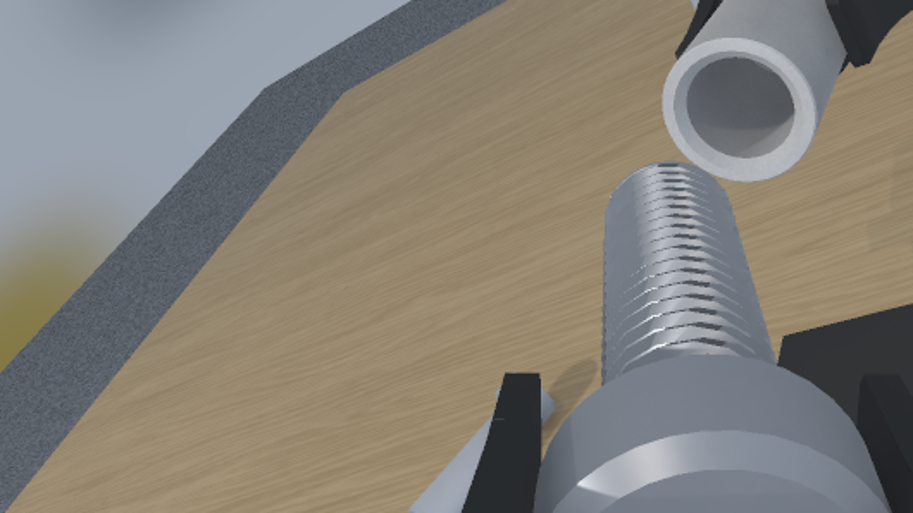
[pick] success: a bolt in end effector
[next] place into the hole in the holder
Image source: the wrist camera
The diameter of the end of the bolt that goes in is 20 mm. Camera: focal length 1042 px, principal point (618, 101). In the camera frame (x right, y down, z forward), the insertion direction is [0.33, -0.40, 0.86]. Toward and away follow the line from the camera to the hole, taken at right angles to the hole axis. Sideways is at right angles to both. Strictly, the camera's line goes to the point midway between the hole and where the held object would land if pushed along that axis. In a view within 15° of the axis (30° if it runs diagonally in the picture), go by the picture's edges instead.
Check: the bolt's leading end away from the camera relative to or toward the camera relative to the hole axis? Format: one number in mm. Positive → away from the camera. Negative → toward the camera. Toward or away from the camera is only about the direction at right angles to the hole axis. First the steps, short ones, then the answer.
Leading end at (668, 219), hole at (737, 112)
Gap along the axis ≈ 46.3 mm
Pushed straight in, it lands at (738, 99)
Its miss has a component of 12.1 px toward the camera
Scale that way ≈ 4.67 px/mm
Offset = 12.1 / 4.67 = 2.6 mm
So: -2.6

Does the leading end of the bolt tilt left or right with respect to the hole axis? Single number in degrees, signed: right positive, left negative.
-14

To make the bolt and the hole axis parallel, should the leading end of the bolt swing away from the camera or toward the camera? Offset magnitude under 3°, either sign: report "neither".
toward
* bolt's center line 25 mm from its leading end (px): (678, 295)
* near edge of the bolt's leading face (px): (693, 167)
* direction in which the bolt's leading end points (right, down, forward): [0.00, -0.29, 0.96]
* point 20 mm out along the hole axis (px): (711, 159)
